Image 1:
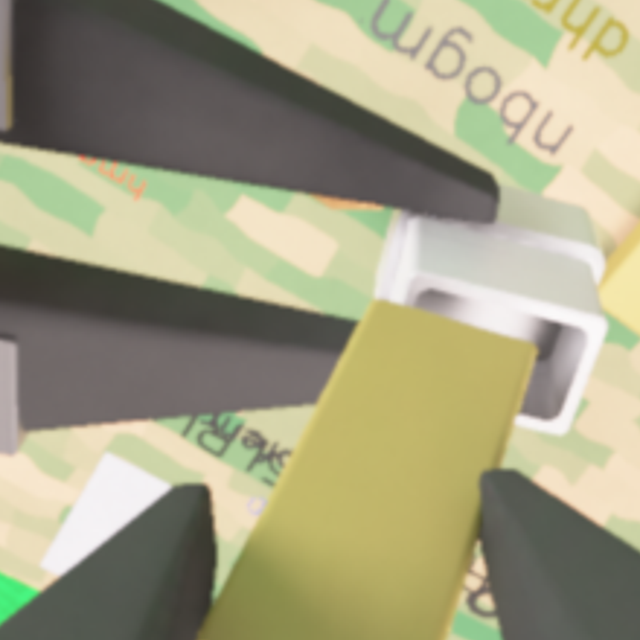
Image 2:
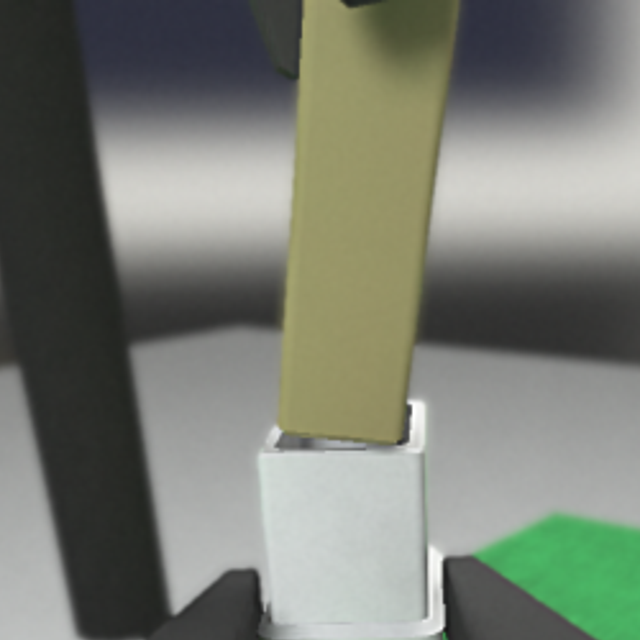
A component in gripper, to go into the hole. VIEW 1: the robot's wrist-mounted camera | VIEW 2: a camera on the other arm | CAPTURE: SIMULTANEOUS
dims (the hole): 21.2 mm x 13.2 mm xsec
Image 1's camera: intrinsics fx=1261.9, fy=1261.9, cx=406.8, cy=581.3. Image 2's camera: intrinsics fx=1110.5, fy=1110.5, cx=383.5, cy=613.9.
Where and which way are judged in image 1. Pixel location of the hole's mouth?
(490, 357)
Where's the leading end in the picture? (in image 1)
(446, 357)
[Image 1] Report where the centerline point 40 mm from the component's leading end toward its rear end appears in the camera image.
(353, 586)
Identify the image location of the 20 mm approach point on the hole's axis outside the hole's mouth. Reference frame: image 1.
(496, 442)
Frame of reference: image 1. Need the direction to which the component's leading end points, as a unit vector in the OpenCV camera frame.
[0.24, -0.66, 0.71]
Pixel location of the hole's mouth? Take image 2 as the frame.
(348, 424)
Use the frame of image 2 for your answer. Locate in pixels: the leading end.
(341, 403)
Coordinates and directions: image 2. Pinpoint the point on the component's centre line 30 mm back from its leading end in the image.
(373, 70)
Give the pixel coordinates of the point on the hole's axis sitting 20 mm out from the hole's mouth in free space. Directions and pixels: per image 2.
(337, 222)
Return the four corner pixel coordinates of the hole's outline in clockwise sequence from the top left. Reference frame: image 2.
(296, 406), (412, 402), (408, 445), (271, 450)
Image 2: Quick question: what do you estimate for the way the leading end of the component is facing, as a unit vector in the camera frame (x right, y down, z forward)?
[-0.11, 0.83, 0.54]
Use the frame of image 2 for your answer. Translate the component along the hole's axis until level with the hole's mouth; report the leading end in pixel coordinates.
(343, 436)
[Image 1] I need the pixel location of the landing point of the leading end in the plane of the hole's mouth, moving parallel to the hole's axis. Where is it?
(446, 345)
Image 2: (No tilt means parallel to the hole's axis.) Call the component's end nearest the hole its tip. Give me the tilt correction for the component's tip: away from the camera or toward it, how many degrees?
Toward the camera, 11°
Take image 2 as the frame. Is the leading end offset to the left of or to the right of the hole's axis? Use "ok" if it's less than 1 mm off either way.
ok
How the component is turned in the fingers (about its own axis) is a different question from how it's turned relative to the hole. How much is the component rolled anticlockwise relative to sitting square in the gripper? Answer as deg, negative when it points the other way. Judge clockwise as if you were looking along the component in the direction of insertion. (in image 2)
-11
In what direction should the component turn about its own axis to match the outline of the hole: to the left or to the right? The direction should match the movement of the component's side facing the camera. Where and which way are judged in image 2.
Left
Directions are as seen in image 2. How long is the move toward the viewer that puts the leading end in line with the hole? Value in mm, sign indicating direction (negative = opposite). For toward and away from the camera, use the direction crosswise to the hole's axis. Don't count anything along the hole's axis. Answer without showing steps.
-5
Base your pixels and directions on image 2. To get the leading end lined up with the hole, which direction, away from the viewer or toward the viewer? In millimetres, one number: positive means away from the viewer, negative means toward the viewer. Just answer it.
5
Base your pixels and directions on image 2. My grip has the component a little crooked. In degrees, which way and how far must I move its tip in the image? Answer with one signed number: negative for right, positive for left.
-8°
